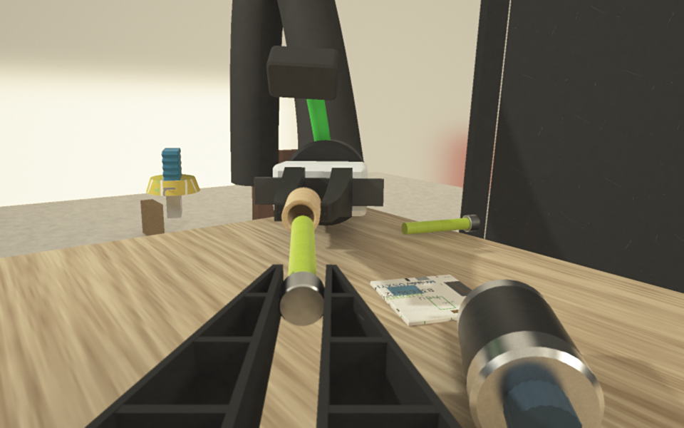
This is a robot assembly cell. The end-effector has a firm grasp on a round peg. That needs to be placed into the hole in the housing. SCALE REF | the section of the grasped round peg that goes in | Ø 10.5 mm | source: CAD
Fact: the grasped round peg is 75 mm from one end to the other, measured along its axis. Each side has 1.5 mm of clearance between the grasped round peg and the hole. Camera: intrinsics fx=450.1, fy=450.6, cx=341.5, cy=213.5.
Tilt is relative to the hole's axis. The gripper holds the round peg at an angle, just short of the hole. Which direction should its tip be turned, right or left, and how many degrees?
Right, 4 degrees
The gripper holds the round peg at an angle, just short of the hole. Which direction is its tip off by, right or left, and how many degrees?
Left, 4 degrees
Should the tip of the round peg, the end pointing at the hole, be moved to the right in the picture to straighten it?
Yes
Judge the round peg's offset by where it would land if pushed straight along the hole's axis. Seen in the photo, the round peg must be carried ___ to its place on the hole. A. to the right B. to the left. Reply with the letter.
B
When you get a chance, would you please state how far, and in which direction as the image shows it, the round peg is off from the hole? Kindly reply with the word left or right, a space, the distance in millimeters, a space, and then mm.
right 2 mm
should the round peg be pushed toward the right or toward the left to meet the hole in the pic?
toward the left
